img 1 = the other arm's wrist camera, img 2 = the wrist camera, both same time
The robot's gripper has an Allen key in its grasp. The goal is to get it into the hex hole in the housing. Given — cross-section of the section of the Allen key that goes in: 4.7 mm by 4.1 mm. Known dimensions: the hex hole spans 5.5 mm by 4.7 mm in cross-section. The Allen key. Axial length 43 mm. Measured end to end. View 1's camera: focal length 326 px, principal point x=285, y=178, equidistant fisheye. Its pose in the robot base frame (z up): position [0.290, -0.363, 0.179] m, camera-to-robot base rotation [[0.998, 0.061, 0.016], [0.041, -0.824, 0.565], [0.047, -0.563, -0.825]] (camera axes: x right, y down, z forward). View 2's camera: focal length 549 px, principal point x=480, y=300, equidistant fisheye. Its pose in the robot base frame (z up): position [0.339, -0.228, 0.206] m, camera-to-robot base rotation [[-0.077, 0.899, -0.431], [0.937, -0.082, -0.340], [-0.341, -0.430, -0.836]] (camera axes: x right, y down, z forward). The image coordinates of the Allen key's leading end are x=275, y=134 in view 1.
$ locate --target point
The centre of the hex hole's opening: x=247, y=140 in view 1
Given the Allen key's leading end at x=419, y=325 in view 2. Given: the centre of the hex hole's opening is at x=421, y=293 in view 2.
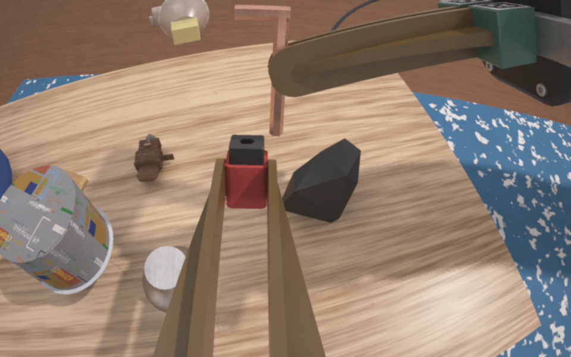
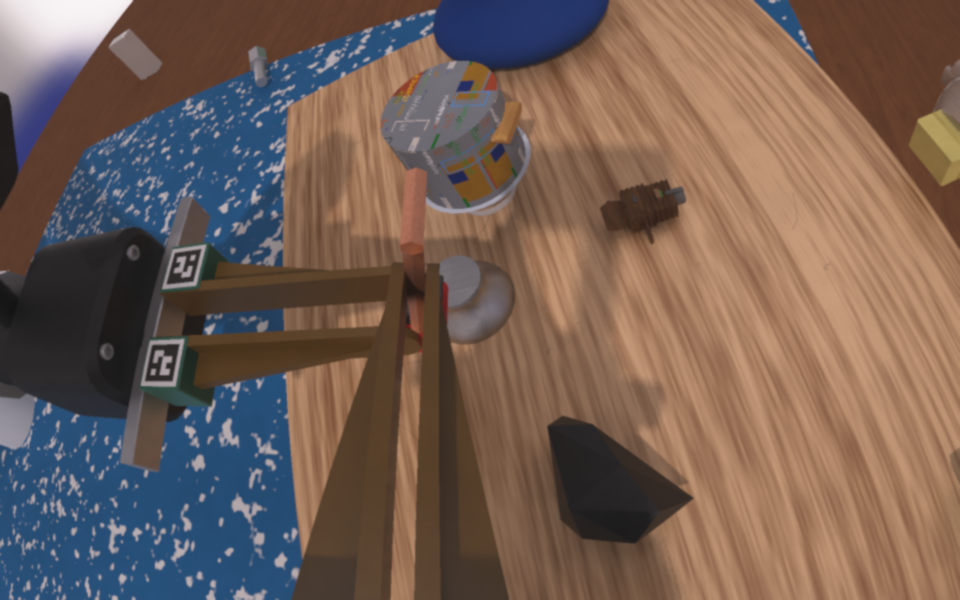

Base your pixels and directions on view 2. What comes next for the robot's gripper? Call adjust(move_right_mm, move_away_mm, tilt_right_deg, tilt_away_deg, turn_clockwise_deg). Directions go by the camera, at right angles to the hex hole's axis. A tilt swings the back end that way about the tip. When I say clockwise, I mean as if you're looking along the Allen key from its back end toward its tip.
adjust(0.6, 9.9, 1, 0, 0)

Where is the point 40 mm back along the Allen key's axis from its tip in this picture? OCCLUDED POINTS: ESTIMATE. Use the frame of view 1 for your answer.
x=282, y=16

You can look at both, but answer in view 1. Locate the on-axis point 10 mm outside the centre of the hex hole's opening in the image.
x=247, y=113

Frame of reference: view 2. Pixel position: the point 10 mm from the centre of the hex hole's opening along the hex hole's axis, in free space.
x=420, y=276

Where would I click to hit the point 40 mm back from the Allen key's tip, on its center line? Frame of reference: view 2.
x=412, y=240

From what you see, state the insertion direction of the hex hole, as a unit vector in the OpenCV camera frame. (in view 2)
[-0.08, 0.42, 0.90]

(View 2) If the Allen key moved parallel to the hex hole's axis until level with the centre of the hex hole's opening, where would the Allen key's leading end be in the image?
x=420, y=329

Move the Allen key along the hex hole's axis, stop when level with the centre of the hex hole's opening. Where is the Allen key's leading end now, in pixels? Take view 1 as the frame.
x=275, y=141
